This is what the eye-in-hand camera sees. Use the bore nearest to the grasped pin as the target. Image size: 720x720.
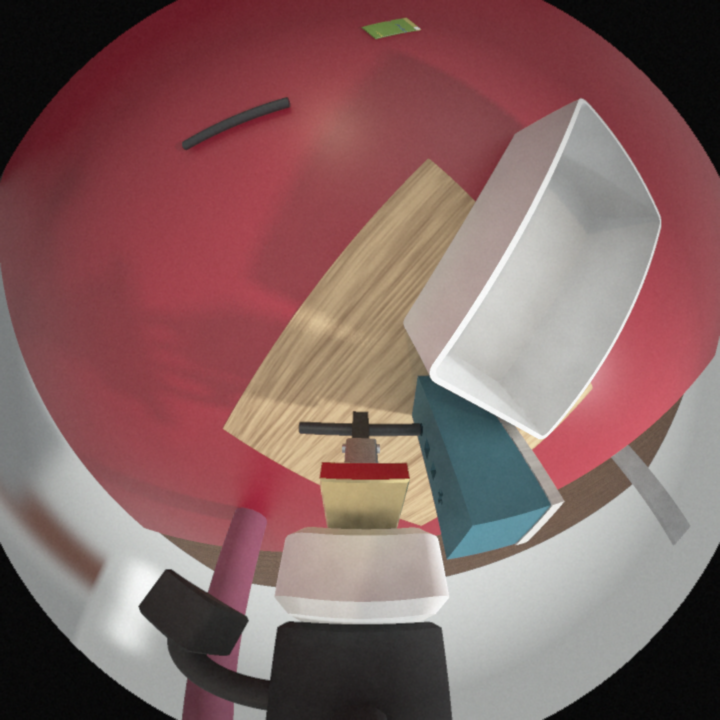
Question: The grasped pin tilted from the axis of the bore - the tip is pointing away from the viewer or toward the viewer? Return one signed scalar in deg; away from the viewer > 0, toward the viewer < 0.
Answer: 0

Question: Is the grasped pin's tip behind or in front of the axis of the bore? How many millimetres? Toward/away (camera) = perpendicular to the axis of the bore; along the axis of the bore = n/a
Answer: Can't tell exactly from this view: probably between 4.0 mm in front and 8.0 mm behind. A closer look or another angle would help.

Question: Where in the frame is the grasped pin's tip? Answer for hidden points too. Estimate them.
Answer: (419, 429)

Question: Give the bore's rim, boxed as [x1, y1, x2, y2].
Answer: [419, 422, 423, 436]

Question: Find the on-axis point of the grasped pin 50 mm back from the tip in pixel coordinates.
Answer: (345, 429)

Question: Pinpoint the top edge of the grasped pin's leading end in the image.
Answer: (419, 423)

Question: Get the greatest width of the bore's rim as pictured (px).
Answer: 13 px

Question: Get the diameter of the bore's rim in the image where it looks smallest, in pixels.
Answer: 3 px

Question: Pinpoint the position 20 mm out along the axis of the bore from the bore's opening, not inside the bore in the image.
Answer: (392, 430)

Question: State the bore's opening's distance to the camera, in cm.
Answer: 17.4 cm

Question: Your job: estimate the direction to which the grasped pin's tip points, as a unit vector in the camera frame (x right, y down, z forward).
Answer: [1.00, 0.02, 0.00]

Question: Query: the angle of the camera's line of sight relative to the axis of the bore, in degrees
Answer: 76 degrees

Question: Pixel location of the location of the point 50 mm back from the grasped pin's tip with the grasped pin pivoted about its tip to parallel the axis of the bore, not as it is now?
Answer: (345, 429)

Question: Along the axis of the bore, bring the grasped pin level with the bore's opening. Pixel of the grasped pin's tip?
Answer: (421, 429)

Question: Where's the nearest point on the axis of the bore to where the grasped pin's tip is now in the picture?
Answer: (419, 429)
